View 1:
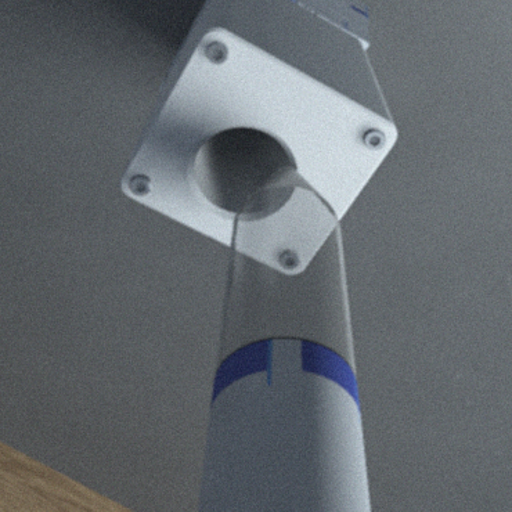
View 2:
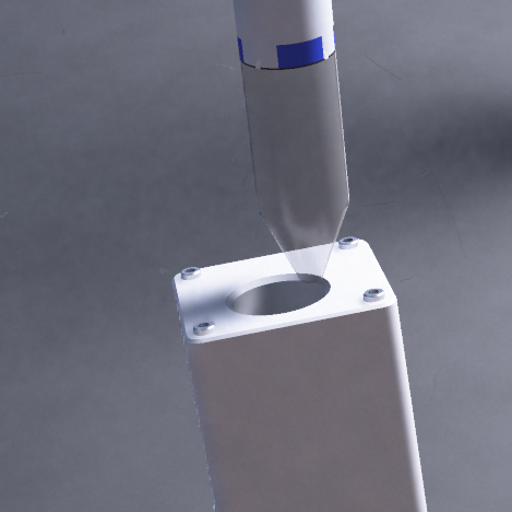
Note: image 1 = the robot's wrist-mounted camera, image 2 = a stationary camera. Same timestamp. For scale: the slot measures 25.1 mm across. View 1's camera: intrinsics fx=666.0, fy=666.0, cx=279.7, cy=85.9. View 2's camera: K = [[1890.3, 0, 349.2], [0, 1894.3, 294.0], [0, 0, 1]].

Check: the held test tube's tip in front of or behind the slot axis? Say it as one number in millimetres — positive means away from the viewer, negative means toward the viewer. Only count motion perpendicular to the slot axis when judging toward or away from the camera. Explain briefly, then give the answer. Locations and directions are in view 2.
View 2: leading end at (311,278), slot at (278,293)
View 1: leading end at (286,175), slot at (242,174)
Let g be the gap along the axis, d the offset away from view 2's camera, and s the offset to the right in view 2
s ≈ 9.4 mm
In view 2 it looks 2.7 mm out along the axis: 0.93 g + 0.37 d = 2.7
In view 1 it looks -0.7 mm out along the axis: 0.47 g - 0.78 d + 0.41 s = -0.7
Solving: g = 0.5 mm, d = 6.1 mm
So: 6.1
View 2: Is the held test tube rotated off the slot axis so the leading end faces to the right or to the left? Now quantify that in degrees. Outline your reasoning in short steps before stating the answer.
Leading end at (311,278)
50 mm back along its center line: (292,102)
If it were straight, that would be at (282,98)
The difference has a component of 9.5 px to the right
At about 3.91 px/mm, that's 9.5 / 3.91 = 2.4 mm
Its rear end leans asin(2.4 / 50) = 3° that way, so its leading end points to the left
So: 3° left
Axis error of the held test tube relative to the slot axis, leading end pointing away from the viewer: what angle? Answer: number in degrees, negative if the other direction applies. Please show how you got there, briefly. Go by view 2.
If it were straight, the held test tube would be seen about 69° from end-on
It's seen about 64° from end-on
Its rear end leans 69 - 64 = 5° toward the viewer, so its leading end points away from the viewer
So: 5
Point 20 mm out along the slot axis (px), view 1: (238,215)
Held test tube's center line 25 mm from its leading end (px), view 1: (286,240)
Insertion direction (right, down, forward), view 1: [0.00, -0.35, 0.94]
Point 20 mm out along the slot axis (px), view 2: (266,223)
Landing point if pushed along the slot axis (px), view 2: (311,279)
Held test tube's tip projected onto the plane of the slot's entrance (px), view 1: (286,174)
